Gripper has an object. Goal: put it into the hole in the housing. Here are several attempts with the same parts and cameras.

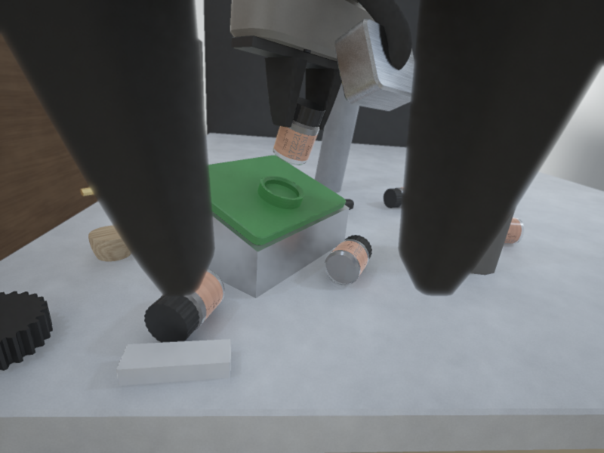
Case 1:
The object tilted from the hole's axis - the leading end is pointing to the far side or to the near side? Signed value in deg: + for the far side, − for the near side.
0

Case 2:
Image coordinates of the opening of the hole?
[282, 186]

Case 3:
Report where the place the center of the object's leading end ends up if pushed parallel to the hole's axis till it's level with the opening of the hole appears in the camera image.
[279, 186]

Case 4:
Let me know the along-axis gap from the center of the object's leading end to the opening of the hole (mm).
27 mm

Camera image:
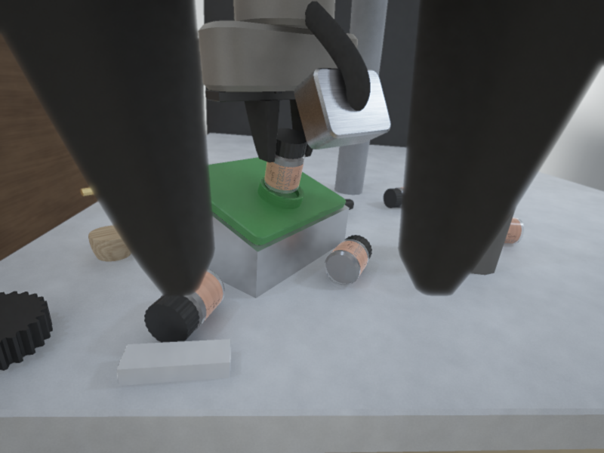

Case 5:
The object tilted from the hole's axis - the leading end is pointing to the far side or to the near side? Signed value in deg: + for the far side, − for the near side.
+7

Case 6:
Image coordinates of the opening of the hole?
[282, 186]

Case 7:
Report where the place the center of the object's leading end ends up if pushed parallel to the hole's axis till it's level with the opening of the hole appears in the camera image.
[280, 187]

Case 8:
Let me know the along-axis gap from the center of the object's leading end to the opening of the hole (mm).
2 mm

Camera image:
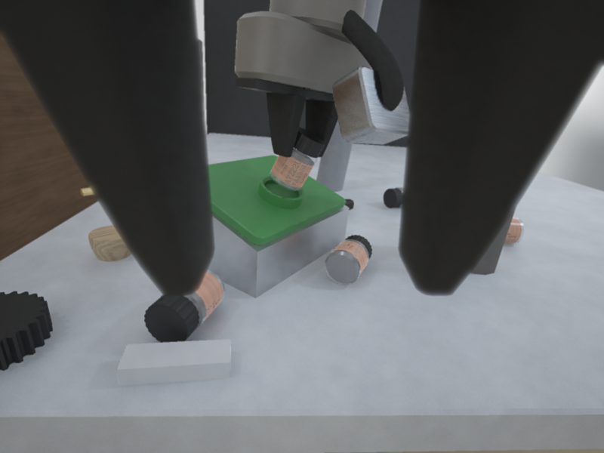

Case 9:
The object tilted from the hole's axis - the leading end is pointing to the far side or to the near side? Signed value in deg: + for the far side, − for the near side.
-5

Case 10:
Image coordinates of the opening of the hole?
[282, 186]

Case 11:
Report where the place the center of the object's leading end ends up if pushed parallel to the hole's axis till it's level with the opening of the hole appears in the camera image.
[282, 187]

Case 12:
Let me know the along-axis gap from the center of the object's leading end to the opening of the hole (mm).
5 mm

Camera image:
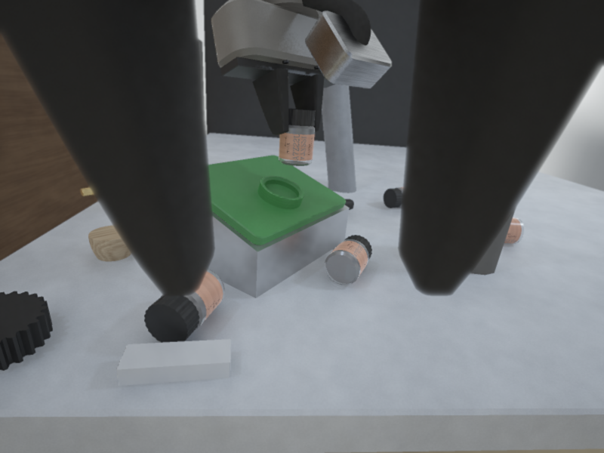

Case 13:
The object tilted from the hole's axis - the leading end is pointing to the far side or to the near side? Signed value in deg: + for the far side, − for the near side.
-10

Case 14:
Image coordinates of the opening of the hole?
[282, 186]

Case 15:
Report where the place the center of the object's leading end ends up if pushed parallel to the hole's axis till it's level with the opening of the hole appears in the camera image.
[289, 180]

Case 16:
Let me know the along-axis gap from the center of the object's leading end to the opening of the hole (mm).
17 mm

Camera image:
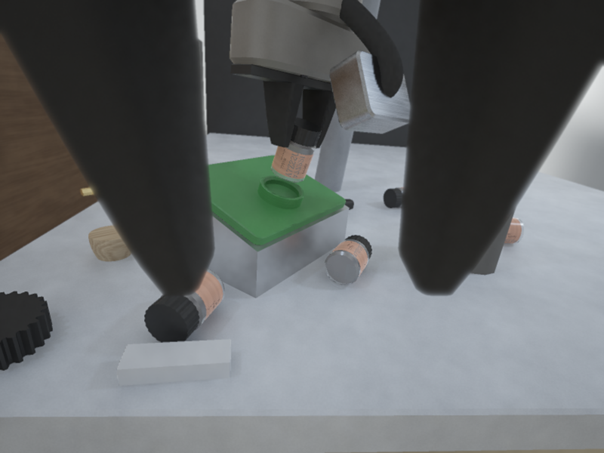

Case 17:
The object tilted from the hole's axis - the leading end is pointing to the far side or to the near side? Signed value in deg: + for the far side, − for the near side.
0

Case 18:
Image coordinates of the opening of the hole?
[282, 186]

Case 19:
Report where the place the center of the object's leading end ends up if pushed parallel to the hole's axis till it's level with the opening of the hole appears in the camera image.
[282, 186]

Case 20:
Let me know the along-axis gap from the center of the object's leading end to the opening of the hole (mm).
12 mm

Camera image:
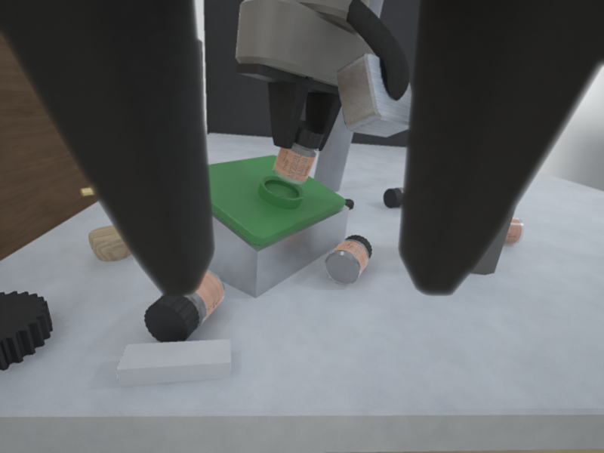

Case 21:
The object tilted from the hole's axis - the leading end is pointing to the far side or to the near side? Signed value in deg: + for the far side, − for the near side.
-2

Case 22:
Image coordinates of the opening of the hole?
[282, 186]

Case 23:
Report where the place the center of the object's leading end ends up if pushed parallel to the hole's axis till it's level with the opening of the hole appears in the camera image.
[284, 188]

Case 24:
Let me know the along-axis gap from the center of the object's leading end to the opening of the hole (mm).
11 mm

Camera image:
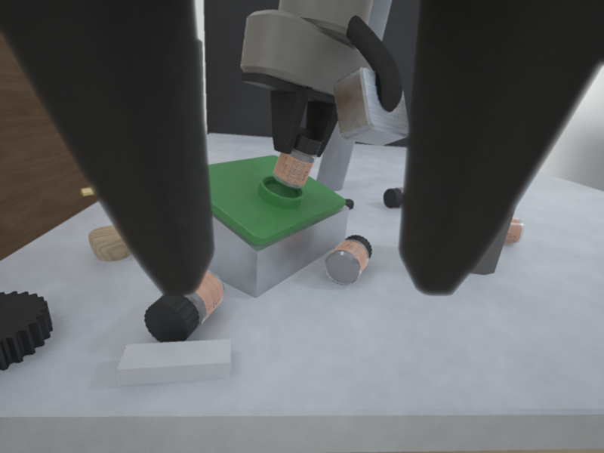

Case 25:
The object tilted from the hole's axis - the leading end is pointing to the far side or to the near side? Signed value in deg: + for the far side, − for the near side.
-2

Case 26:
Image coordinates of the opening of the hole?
[282, 186]

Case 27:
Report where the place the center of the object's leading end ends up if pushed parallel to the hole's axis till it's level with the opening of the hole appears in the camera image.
[286, 184]

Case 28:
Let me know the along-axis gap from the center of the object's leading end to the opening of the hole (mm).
3 mm

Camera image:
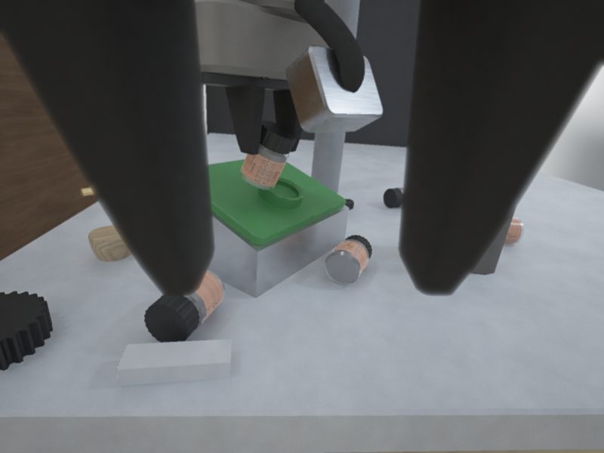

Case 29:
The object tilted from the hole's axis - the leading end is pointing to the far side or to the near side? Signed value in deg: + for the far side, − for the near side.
-1

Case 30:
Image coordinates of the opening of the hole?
[282, 186]

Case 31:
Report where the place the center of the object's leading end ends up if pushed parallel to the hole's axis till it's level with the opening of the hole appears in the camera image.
[254, 187]

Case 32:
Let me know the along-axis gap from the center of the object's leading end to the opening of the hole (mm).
6 mm
